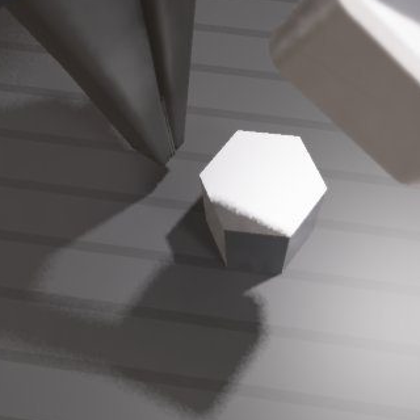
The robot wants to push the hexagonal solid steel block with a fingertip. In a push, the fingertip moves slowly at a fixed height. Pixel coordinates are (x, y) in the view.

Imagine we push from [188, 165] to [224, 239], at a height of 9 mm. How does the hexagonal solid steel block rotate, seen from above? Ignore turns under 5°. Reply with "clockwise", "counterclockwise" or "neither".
counterclockwise
